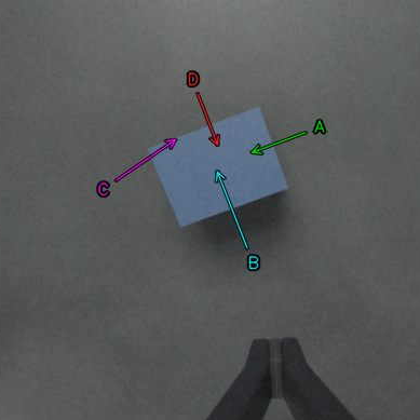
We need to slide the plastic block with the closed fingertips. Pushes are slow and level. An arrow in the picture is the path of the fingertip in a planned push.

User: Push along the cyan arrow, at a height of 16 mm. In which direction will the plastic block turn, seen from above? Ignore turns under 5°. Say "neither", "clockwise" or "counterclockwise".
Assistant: clockwise
